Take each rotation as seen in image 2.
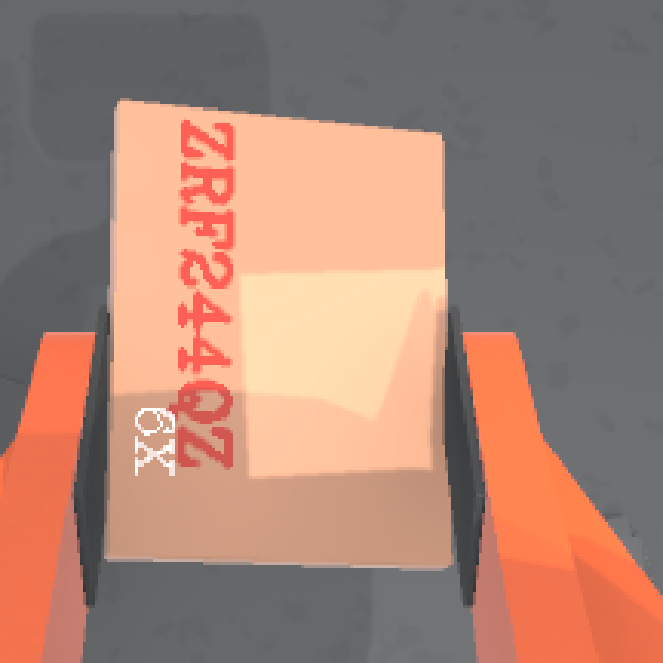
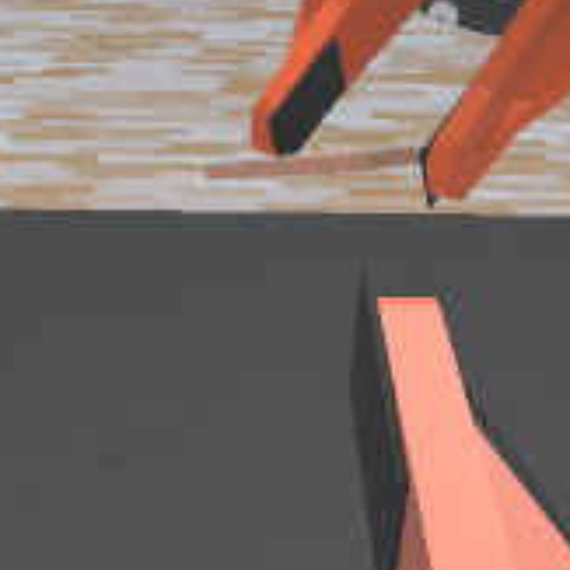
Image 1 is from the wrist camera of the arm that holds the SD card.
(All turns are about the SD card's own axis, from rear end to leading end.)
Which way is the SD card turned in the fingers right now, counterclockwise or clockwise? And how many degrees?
15 degrees counterclockwise

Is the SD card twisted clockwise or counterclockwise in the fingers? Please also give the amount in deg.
15 degrees counterclockwise
